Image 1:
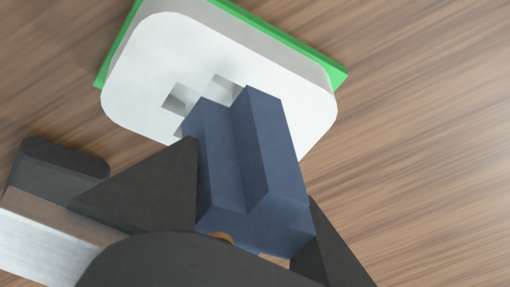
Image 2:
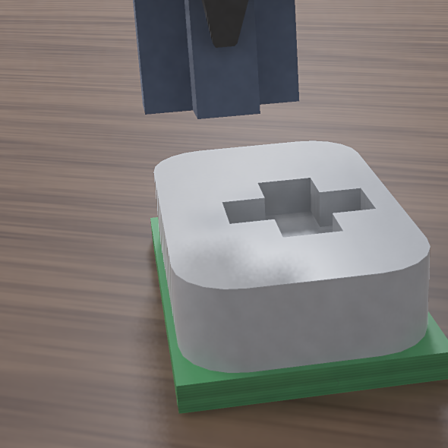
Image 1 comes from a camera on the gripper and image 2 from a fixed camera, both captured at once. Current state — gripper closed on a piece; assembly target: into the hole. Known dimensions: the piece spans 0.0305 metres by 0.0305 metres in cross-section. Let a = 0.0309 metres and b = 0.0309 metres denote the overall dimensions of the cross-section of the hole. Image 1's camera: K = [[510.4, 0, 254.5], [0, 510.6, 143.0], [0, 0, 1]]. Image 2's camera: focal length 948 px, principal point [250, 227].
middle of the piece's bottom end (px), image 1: [236, 127]
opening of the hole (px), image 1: [208, 112]
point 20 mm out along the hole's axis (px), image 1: [207, 151]
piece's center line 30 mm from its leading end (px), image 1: [249, 205]
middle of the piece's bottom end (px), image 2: [219, 102]
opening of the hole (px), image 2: [297, 205]
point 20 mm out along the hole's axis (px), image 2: [295, 114]
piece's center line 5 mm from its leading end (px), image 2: [217, 78]
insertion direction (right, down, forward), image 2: [0.05, 0.91, 0.40]
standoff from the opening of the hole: 24 mm
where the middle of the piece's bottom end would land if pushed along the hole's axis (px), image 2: [226, 210]
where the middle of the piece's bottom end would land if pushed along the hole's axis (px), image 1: [234, 83]

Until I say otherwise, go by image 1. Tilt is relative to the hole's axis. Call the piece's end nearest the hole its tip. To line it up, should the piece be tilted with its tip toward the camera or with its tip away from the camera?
Tilt it 3° with its tip away from the camera.

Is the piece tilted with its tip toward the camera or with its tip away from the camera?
It's tilted 3° with its tip toward the camera.

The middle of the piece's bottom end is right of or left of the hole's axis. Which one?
right

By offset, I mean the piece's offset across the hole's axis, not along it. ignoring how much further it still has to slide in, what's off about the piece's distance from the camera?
it's too close

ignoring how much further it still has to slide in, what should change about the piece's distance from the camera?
make it farther

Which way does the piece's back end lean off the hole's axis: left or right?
right

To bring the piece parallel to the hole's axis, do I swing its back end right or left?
left

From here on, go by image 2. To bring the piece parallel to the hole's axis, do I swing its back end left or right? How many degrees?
right, 1°

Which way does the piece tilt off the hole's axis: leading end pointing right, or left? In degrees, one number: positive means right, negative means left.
1

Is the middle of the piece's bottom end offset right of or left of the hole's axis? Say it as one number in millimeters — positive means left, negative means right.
15
